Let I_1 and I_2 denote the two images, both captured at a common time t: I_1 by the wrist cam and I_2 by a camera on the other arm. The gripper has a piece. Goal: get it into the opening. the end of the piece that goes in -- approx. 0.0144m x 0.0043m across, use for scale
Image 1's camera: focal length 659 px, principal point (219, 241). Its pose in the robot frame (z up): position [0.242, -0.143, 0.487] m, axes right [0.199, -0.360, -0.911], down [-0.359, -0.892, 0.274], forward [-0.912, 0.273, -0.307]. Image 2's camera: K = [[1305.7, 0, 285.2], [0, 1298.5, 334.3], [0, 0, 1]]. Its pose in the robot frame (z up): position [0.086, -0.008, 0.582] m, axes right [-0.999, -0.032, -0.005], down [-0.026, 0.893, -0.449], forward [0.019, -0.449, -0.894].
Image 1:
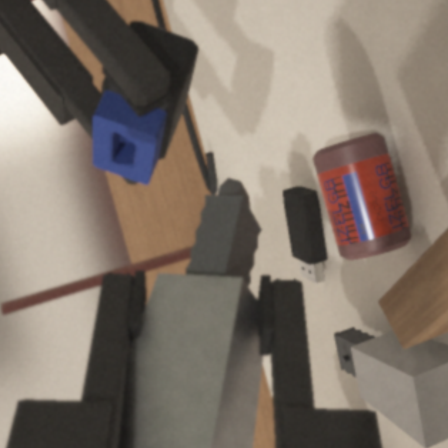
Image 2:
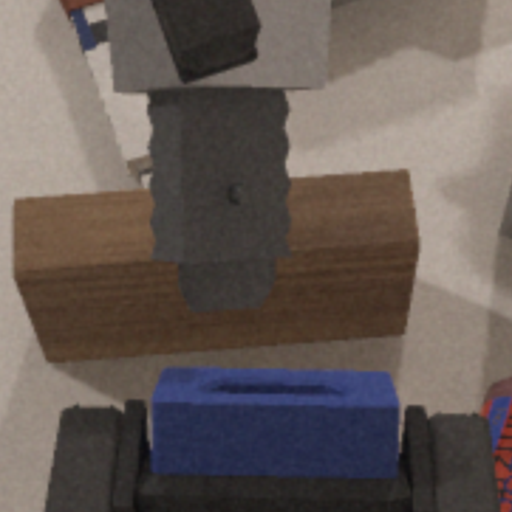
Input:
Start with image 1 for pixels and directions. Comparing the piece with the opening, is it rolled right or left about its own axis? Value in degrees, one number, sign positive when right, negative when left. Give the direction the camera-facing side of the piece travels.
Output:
-30
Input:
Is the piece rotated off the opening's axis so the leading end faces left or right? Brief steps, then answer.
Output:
Leading end at (239, 189)
50 mm back along its center line: (193, 384)
If it were straight, that would be at (176, 381)
The difference has a component of 16.0 px right
At about 4.58 px/mm, that's 16.0 / 4.58 = 3.5 mm
Its rear end leans asin(3.5 / 50) = 4° that way, so its leading end points left
Final answer: Left
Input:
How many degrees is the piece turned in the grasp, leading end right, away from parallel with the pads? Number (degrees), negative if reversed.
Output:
11
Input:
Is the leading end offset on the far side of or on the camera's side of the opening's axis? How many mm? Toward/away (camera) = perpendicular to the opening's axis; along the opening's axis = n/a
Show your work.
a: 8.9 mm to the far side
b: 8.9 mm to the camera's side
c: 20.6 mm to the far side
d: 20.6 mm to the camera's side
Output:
Image 1: leading end at (239, 189), opening at (122, 152)
Image 2: leading end at (222, 308), opening at (276, 385)
Let g be the gap along the axis, d the offset away from image 1's camera, and s the offset to the right in image 1
s ≈ 30.9 mm
In image 1 it looks -3.4 mm out along the axis: 0.88 g + 0.47 d - 0.05 s = -3.4
In image 2 it looks -7.4 mm across the axis (right is positive): 1.0 d + 0.05 s = -7.4
Solving: g = 2.7 mm, d = -8.9 mm
Final answer: b
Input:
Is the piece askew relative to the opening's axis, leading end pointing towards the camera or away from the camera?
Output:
Away
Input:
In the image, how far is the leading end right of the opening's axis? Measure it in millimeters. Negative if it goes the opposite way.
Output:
30.9
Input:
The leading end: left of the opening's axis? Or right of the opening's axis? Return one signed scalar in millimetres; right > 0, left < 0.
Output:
30.9
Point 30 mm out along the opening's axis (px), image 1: (79, 254)
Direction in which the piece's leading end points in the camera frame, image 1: [0.21, -0.88, 0.43]
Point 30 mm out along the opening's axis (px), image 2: (281, 112)
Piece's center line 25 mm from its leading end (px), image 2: (218, 120)
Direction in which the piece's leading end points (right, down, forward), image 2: [0.01, 0.99, 0.14]
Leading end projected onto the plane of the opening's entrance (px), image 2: (222, 327)
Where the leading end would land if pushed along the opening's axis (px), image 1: (242, 180)
